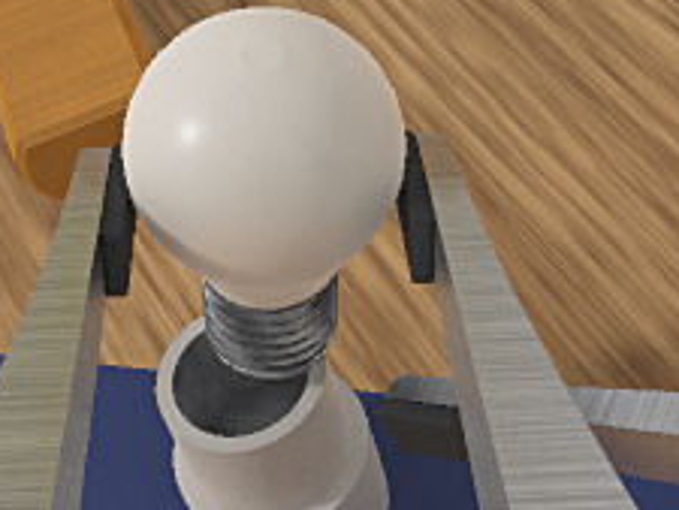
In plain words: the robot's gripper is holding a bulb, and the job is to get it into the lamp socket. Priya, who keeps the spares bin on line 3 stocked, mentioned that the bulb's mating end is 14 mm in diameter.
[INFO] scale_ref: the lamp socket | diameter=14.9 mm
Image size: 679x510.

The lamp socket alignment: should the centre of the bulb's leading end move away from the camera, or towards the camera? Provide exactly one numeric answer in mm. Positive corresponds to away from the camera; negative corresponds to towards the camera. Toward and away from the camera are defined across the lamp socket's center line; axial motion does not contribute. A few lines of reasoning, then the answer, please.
Leading end at (271, 324), lamp socket at (240, 374)
Gap along the axis ≈ 3.5 mm
Pushed straight in, it lands at (278, 342)
Its miss has a component of 14.7 px away from the camera
Scale that way ≈ 7.82 px/mm
Offset = 14.7 / 7.82 = 1.9 mm
So: -1.9
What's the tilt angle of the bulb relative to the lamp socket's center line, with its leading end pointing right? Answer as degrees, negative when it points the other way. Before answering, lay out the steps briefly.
Leading end at (271, 324)
30 mm back along its center line: (264, 146)
If it were straight, that would be at (202, 141)
The difference has a component of 55.3 px right
At about 11.13 px/mm, that's 55.3 / 11.13 = 5.0 mm
Its back end leans asin(5.0 / 30) = 10° that way, so its leading end points left
So: -10
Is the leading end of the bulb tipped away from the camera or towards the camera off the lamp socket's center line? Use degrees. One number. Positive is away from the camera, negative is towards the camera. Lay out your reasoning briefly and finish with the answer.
Leading end at (271, 324)
30 mm back along its center line: (264, 146)
If it were straight, that would be at (202, 141)
The difference has a component of 23.4 px towards the camera
At about 8.22 px/mm, that's 23.4 / 8.22 = 2.8 mm
Its back end leans asin(2.8 / 30) = 5° that way, so its leading end points away from the camera
So: 5
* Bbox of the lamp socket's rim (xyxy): [172, 315, 309, 437]
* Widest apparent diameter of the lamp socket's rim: 142 px
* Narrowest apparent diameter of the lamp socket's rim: 116 px
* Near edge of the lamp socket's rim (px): (262, 430)
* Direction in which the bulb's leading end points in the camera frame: [-0.01, 0.62, 0.78]
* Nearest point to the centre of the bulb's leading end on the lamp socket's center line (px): (232, 356)
